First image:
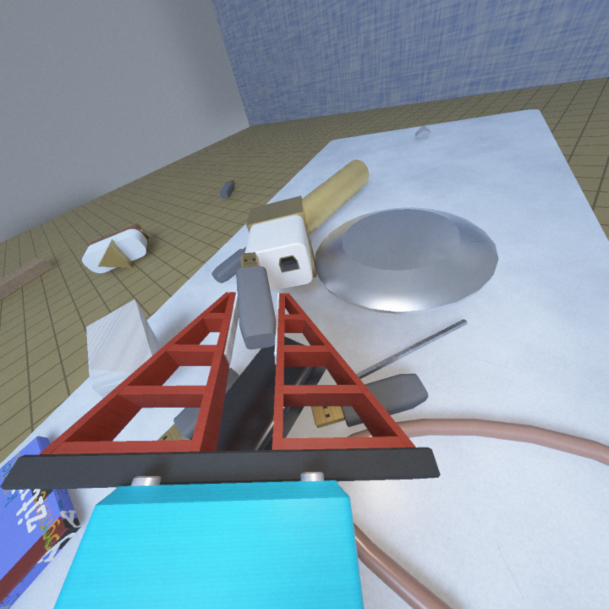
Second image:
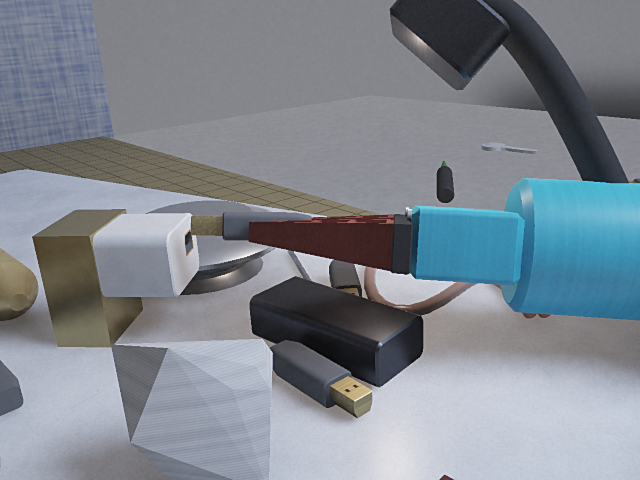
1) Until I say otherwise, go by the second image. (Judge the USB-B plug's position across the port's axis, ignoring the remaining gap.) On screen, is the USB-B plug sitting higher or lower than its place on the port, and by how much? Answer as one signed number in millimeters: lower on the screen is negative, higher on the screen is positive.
+6.7 mm
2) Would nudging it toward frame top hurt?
Yes
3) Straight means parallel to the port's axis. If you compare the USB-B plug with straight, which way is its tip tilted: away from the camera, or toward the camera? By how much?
Toward the camera, 11 degrees
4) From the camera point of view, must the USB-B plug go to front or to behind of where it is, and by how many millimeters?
To behind, 18.5 mm
